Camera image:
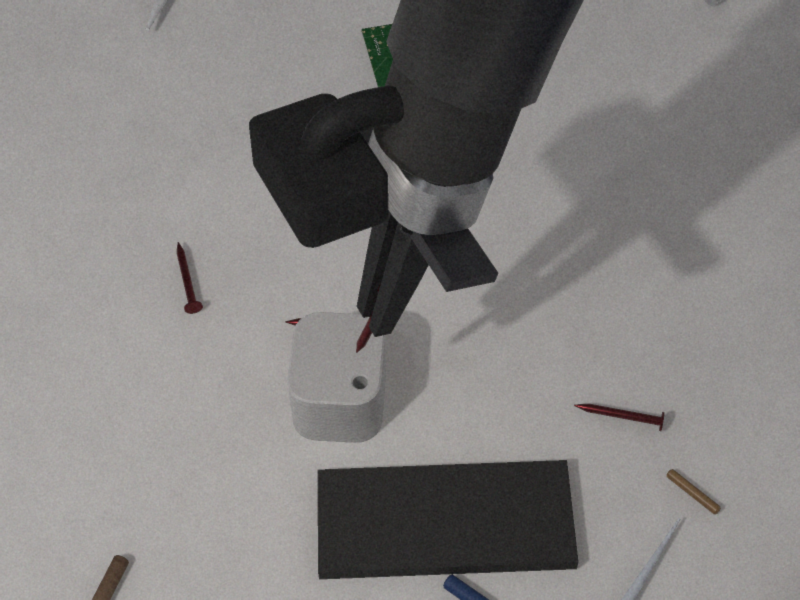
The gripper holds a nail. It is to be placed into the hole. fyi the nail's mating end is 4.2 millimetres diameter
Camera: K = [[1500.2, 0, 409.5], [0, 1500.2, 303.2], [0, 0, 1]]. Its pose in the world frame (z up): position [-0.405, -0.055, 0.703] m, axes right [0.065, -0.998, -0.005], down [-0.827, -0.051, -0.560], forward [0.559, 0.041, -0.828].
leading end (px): (356, 352)
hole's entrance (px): (360, 381)
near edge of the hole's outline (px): (360, 388)
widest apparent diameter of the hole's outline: 15 px
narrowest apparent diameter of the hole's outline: 13 px
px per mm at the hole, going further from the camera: 1.9
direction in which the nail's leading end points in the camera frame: [-0.34, 0.63, 0.69]
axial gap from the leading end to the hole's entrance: 29.2 mm
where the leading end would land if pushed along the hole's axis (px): (358, 386)

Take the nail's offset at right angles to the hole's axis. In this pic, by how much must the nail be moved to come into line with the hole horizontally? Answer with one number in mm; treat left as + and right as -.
-0.7 mm

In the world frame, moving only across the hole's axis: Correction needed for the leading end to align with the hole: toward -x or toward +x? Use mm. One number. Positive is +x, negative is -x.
2.6

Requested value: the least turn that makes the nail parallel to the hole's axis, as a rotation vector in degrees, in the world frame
[-20, -9, 0]

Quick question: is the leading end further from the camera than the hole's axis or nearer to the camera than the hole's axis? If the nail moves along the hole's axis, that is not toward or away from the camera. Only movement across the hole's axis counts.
nearer

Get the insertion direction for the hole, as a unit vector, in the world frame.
[0.00, 0.00, -1.00]

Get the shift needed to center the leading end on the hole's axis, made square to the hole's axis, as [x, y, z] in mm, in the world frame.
[2.6, -0.4, 0.0]

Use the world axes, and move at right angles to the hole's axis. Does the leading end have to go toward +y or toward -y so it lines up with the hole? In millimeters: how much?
-y, 0.4 mm

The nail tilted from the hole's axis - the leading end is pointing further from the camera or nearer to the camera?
nearer

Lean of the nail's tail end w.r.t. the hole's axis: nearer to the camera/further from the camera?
further

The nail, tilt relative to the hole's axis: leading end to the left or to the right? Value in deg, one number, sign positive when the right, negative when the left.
-21
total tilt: 22°
